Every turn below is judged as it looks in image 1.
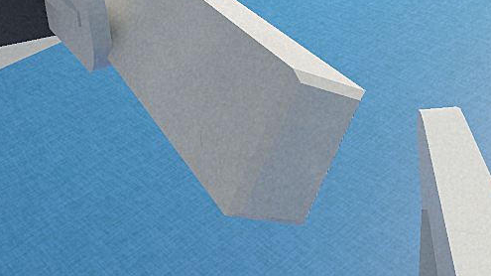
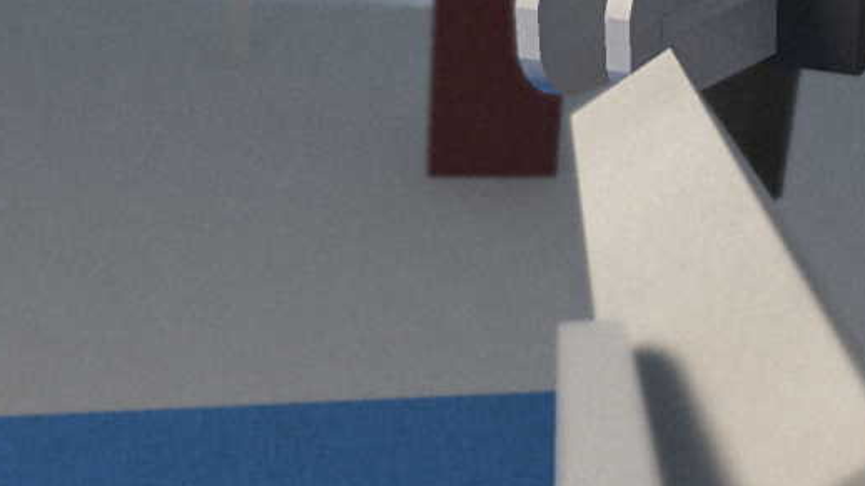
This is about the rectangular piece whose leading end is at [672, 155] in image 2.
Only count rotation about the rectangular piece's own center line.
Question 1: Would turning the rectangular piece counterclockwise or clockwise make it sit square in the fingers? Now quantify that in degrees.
counterclockwise, 30 deg
